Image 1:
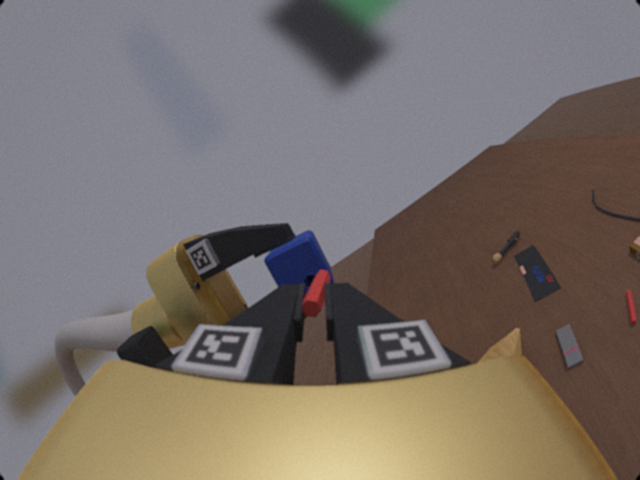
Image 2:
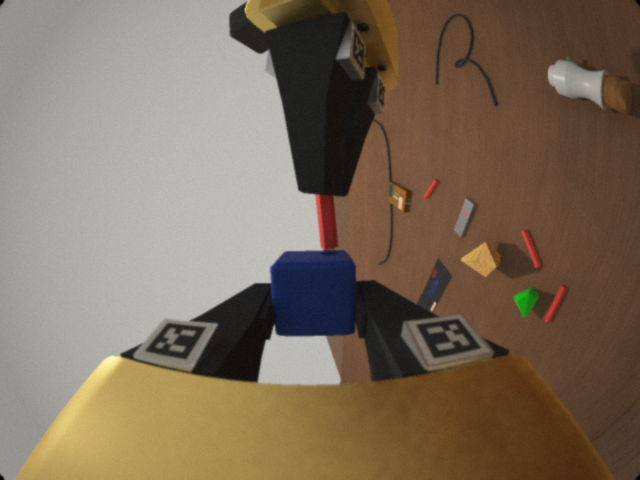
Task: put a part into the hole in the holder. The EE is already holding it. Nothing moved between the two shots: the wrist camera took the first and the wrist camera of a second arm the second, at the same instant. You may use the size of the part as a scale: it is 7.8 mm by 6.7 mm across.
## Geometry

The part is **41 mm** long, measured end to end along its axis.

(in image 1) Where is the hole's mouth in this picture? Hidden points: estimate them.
[311, 281]
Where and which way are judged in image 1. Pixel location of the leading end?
[323, 276]
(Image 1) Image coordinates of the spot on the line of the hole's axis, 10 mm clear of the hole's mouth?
[311, 288]
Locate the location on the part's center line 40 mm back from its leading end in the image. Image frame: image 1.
[311, 307]
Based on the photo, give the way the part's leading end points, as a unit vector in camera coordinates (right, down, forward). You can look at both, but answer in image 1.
[0.12, -0.14, 0.98]
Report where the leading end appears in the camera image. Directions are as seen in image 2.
[329, 247]
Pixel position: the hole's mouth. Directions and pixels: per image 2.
[330, 253]
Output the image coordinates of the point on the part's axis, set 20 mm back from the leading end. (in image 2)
[325, 202]
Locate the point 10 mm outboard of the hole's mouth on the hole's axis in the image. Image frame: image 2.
[330, 229]
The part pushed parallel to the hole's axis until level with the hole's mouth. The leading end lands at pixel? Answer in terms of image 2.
[329, 250]
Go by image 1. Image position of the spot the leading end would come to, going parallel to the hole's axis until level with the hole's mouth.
[323, 275]
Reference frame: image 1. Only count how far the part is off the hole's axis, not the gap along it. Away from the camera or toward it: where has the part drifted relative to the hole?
Toward it
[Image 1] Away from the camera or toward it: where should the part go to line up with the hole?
Away from it
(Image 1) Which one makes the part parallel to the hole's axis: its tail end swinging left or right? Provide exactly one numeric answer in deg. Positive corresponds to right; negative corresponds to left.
8
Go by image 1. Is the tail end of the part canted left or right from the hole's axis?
Left
